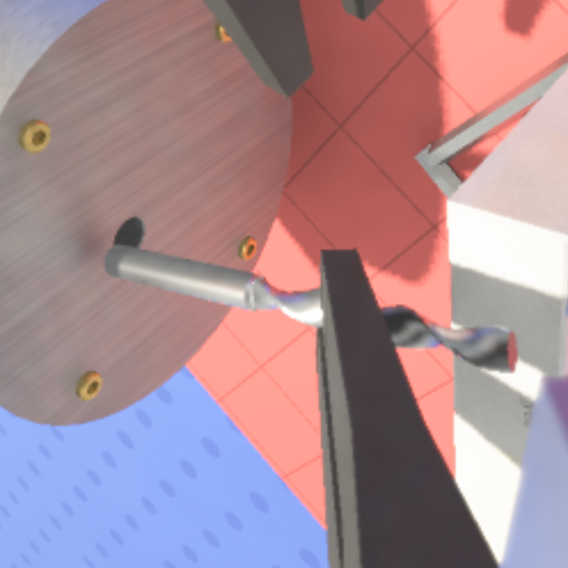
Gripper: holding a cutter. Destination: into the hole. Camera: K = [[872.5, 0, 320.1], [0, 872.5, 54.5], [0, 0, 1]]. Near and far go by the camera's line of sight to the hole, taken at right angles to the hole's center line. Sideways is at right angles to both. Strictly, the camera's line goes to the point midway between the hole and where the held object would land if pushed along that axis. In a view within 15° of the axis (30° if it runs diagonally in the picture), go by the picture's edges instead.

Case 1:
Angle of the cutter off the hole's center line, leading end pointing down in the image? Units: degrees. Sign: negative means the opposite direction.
9
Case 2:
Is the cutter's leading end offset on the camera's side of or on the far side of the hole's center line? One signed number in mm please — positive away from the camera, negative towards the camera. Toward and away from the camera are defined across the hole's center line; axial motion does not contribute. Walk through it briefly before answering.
Leading end at (114, 259), hole at (129, 237)
Gap along the axis ≈ 3.0 mm
Pushed straight in, it lands at (103, 254)
Its miss has a component of 15.7 px towards the camera
Scale that way ≈ 3.49 px/mm
Offset = 15.7 / 3.49 = 4.5 mm
Answer: -4.5
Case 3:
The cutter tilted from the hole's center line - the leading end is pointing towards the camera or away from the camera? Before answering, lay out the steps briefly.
If it were straight, the cutter would be seen about 51° from end-on
It's seen about 41° from end-on
Its back end leans 51 - 41 = 10° towards the camera, so its leading end points away from the camera
Answer: away
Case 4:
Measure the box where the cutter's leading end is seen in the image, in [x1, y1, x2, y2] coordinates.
[104, 247, 124, 272]
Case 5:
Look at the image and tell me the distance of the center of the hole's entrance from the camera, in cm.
17.0 cm
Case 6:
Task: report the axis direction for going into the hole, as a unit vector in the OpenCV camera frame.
[-0.82, -0.22, 0.52]
